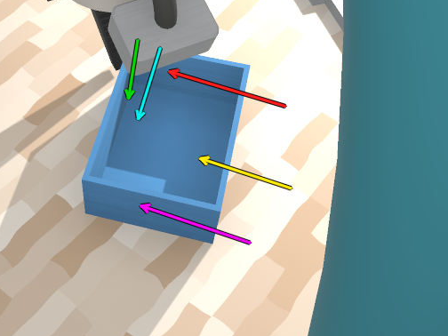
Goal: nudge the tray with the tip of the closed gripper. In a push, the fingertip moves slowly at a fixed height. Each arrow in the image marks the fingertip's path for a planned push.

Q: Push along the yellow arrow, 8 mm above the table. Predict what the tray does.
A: It slides along with almost no turn.
